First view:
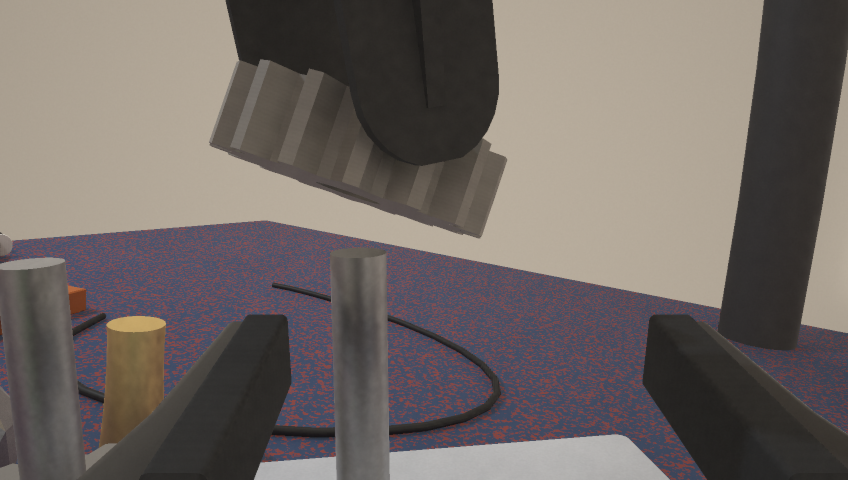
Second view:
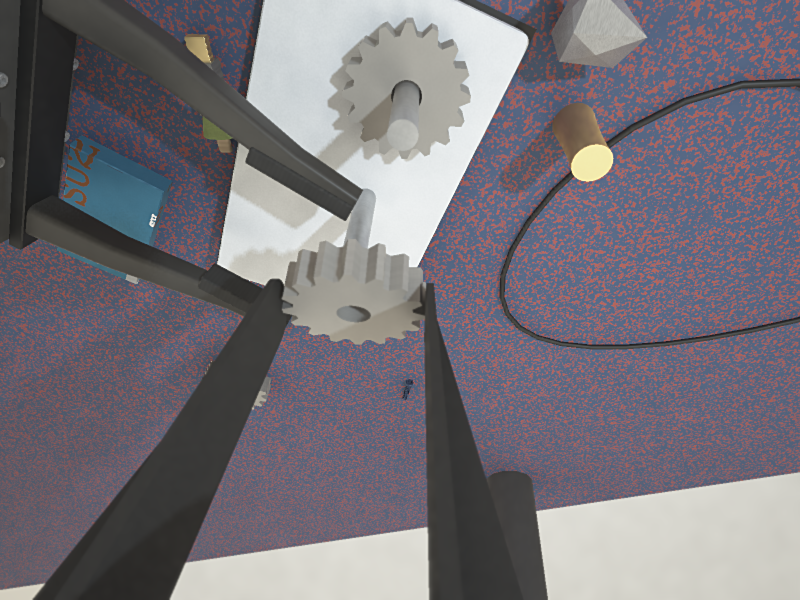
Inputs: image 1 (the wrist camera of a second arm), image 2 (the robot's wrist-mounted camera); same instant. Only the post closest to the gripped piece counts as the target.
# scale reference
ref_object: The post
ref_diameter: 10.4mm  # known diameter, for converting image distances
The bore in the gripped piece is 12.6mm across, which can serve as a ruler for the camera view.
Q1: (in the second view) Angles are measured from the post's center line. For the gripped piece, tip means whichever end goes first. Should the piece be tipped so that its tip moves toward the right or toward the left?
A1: Its tip should move toward the right.

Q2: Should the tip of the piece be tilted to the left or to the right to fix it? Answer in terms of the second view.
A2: The tip should be tilted to the right.

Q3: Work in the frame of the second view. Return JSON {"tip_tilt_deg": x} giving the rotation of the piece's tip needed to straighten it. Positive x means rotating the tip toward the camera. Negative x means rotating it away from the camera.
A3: {"tip_tilt_deg": -21}

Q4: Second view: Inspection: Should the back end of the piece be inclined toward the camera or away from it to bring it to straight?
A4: The back end should be inclined 21° toward the camera.

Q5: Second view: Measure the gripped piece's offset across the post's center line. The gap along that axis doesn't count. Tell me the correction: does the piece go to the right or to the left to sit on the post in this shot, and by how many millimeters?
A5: To the left, 3.4 millimeters

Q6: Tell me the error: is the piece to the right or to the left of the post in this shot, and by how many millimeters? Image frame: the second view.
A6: To the right, 3.4 millimeters

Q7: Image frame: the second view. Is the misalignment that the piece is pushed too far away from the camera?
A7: No

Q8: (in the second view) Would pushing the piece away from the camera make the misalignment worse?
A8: No
